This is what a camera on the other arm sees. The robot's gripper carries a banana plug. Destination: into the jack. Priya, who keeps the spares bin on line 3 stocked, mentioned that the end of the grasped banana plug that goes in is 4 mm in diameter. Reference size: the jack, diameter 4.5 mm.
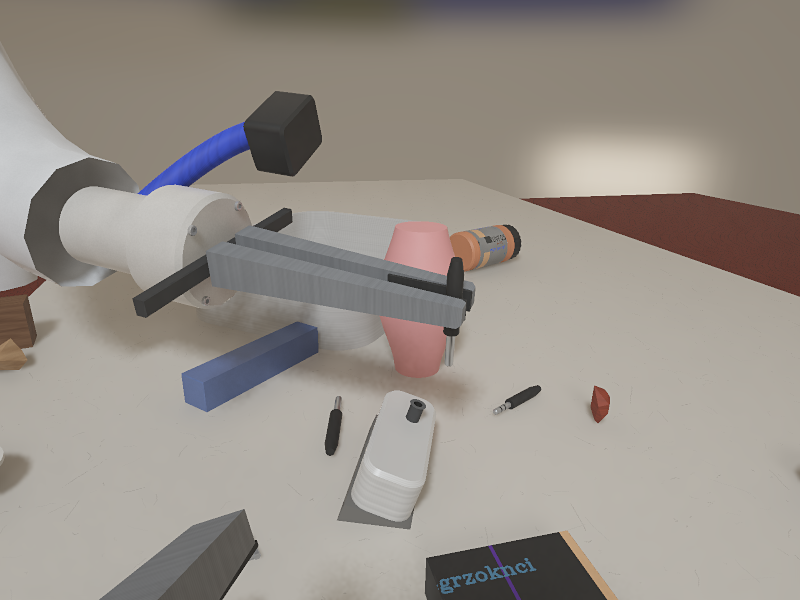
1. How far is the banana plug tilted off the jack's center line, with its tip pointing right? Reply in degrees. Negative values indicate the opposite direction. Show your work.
Tip at [448, 364]
50 mm back along its center line: [456, 267]
If it were straight, that would be at [489, 266]
The difference has a component of 29.9 px left
At about 2.4 px/mm, that's 29.9 / 2.4 = 12.5 mm
Its tail end leans asin(12.5 / 50) = 14° that way, so its tip points right
Answer: 14

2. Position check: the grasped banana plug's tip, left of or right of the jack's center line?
right

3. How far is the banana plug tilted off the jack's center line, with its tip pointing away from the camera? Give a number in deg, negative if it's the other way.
12

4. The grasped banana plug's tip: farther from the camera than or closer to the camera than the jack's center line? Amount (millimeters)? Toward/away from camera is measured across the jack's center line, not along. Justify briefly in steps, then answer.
Tip at [448, 364], jack at [418, 404]
Gap along the axis ≈ 29.9 mm
Pushed straight in, it lands at [427, 416]
Its miss has a component of 7.9 px closer to the camera
Scale that way ≈ 1.09 px/mm
Offset = 7.9 / 1.09 = 7.2 mm
Answer: 7.2 mm closer

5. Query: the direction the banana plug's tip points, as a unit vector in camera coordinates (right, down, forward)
[-0.02, 0.86, 0.51]
